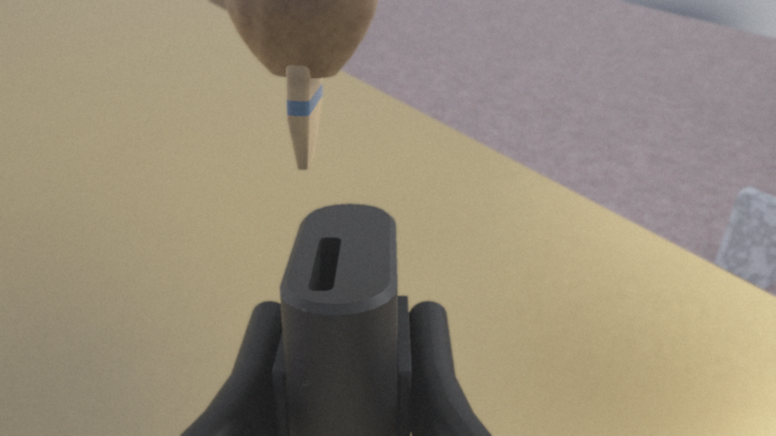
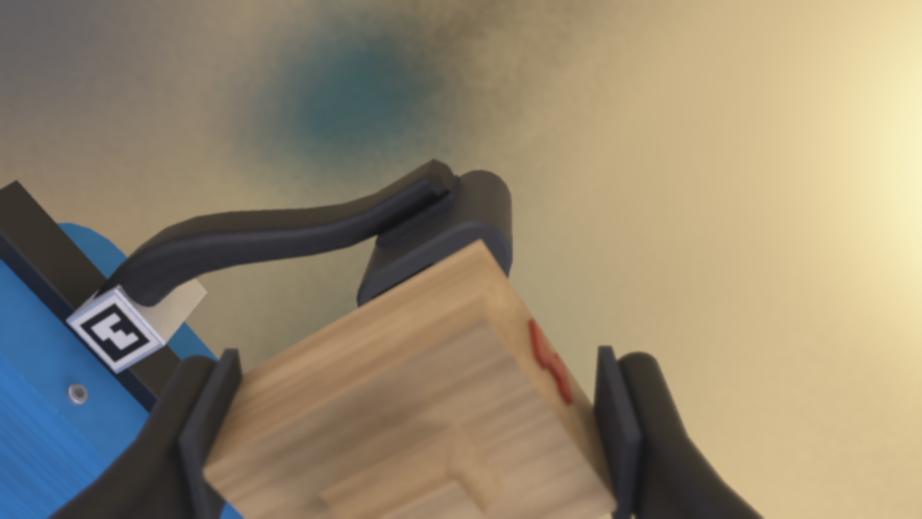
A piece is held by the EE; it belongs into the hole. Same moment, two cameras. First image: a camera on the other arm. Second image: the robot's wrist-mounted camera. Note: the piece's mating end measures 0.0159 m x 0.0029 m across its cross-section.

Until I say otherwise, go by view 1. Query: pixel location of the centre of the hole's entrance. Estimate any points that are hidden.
[326, 261]

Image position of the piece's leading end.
[306, 162]

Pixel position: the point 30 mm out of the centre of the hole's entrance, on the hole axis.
[316, 32]

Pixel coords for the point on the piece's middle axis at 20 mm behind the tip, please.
[305, 14]

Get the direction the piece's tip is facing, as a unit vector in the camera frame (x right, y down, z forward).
[-0.04, 0.94, 0.35]

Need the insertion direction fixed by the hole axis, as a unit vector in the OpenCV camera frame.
[0.00, 0.92, 0.38]

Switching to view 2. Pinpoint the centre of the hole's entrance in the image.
[405, 286]

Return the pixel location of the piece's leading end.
[429, 277]

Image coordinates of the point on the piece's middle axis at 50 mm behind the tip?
[414, 458]

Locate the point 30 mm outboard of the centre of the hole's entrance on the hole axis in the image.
[384, 368]

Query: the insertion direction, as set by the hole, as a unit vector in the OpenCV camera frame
[0.05, -0.42, 0.90]

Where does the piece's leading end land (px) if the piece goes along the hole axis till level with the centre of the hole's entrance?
[434, 252]

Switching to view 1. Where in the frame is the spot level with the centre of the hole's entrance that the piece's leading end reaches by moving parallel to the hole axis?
[309, 234]

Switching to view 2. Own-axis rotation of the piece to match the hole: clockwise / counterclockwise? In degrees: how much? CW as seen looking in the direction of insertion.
Counterclockwise, 1 deg

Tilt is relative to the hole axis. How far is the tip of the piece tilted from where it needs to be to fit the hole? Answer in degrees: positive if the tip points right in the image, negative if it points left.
-3°

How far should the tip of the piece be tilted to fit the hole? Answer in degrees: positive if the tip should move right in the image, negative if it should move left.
+3°

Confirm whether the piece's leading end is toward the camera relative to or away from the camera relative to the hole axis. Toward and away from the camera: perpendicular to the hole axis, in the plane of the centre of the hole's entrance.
Toward

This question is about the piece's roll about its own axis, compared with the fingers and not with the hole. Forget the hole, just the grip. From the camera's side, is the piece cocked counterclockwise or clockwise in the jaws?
counterclockwise

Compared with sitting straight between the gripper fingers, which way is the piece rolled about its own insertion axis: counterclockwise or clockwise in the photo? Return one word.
counterclockwise

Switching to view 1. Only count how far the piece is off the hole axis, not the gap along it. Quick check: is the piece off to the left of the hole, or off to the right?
It's off to the left.

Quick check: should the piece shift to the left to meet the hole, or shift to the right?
It should shift to the right.
